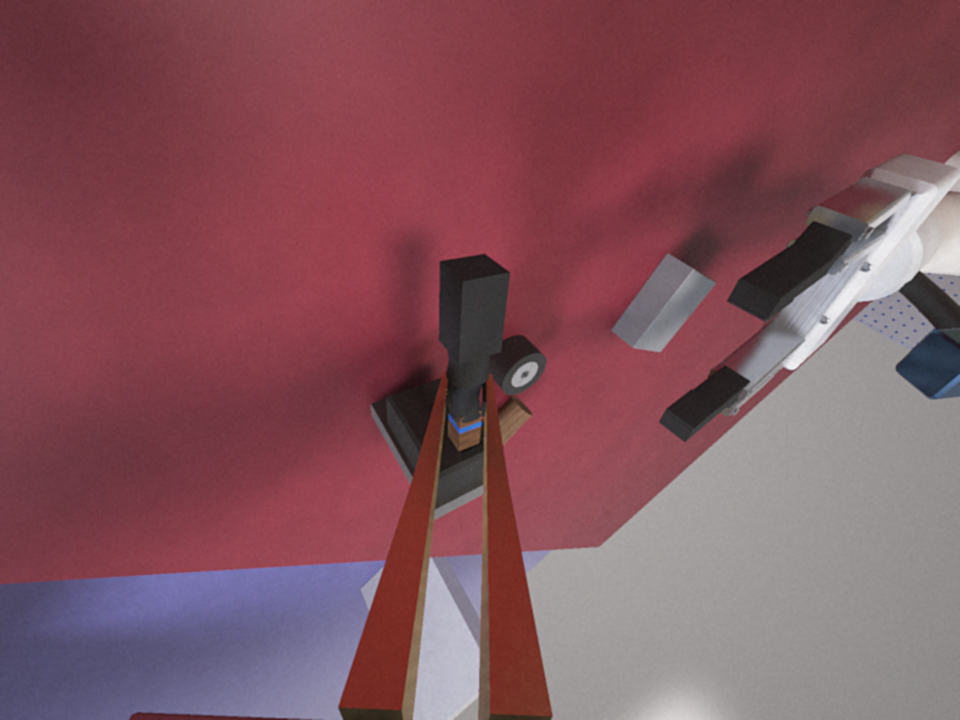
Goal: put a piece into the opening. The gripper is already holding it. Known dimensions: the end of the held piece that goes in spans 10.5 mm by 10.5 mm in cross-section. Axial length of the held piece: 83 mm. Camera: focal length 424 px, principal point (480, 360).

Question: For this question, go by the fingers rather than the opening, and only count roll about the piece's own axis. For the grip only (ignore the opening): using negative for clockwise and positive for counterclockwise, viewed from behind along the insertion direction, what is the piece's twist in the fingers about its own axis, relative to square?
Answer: 31°
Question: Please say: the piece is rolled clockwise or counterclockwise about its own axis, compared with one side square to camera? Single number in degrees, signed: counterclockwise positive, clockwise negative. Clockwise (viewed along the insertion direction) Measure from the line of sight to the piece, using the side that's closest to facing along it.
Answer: 31
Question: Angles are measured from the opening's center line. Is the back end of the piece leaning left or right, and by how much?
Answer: Left, 4°
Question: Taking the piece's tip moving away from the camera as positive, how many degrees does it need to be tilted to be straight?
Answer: 6°
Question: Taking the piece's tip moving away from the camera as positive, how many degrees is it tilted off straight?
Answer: -6°
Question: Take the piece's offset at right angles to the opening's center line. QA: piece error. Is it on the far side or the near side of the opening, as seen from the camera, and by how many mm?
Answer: Near side, 3.4 mm
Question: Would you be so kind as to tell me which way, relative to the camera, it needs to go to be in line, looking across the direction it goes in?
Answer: Away from the camera
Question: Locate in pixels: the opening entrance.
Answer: (466, 439)
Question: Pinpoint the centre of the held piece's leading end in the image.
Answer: (463, 439)
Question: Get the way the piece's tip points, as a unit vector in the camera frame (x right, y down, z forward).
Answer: [-0.07, 0.80, 0.59]
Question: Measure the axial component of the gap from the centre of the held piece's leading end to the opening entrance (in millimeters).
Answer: 3.8 mm
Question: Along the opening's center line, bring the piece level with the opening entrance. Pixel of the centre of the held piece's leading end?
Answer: (462, 444)
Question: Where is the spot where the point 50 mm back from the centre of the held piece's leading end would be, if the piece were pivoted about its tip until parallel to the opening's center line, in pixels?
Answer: (475, 358)
